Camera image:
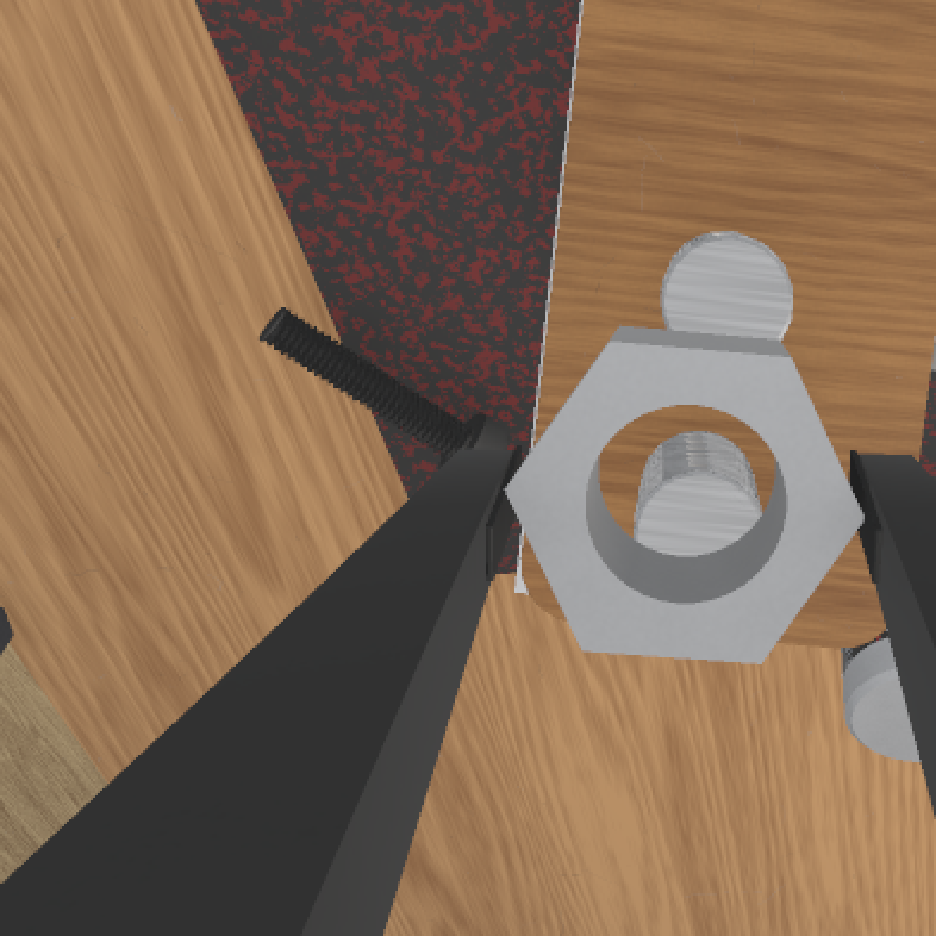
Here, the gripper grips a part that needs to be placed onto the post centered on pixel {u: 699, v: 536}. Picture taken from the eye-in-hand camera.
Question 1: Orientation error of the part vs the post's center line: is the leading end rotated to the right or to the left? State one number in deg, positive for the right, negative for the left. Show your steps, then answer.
Leading end at (687, 469)
10 mm back along its center line: (686, 488)
If it were straight, that would be at (686, 488)
The difference has a component of 0.0 px to the right
At about 9.27 px/mm, that's 0.0 / 9.27 = 0.0 mm
Its rear end leans asin(0.0 / 10) = 0° that way
Answer: 0

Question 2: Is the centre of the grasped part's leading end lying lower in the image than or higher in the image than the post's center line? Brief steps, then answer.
Leading end at (687, 469), post at (699, 536)
Gap along the axis ≈ 35.3 mm
Pushed straight on, it lands at (688, 417)
Its miss has a component of 119.2 px toward the top of the picture
Scale that way ≈ 6.77 px/mm
Offset = 119.2 / 6.77 = 17.6 mm
Answer: Higher

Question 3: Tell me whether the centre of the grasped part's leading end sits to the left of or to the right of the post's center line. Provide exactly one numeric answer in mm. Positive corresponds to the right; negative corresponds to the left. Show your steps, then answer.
Leading end at (687, 469), post at (699, 536)
Gap along the axis ≈ 35.3 mm
Pushed straight on, it lands at (688, 417)
Its miss has a component of 10.5 px to the left
Scale that way ≈ 6.86 px/mm
Offset = 10.5 / 6.86 = 1.5 mm
Answer: -1.5

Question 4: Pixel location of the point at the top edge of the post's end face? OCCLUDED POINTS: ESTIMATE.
(699, 475)

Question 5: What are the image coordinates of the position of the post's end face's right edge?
(760, 535)

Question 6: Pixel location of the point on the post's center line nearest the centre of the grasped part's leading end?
(700, 617)
